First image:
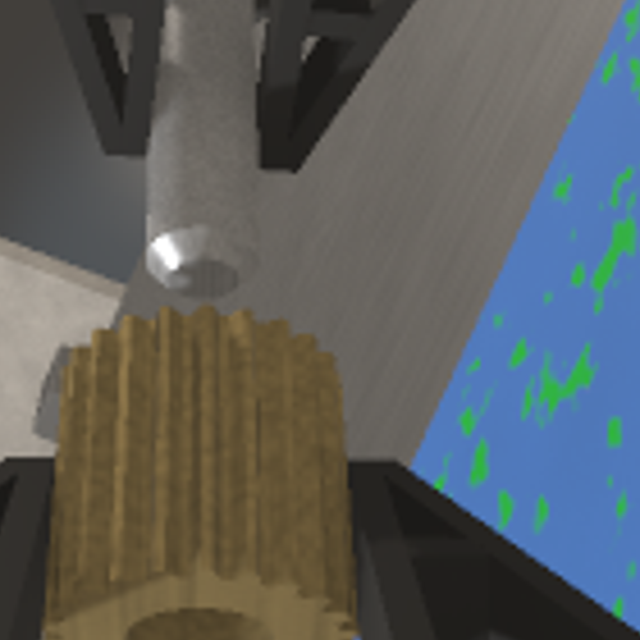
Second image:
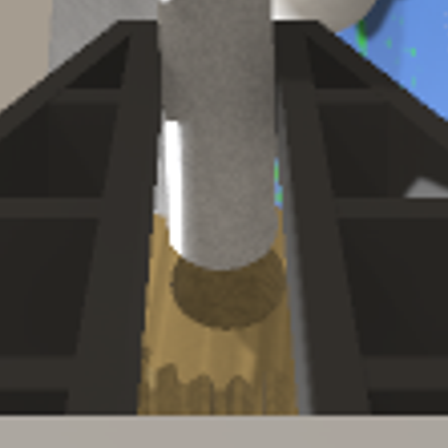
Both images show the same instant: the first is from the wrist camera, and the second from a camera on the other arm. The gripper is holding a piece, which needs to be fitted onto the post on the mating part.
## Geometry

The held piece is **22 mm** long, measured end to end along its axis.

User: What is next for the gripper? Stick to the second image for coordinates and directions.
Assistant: Shift the piece 3.5 mm nearer to the camera. Then guide it straight on.
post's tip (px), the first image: [203, 279]
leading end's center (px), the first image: [201, 382]
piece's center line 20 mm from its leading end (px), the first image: [200, 612]
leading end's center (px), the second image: [228, 280]
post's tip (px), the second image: [223, 242]
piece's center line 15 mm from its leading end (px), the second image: [232, 395]
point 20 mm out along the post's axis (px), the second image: [229, 402]
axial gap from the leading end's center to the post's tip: 8.2 mm
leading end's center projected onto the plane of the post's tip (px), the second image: [226, 213]
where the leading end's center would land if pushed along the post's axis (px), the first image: [201, 301]
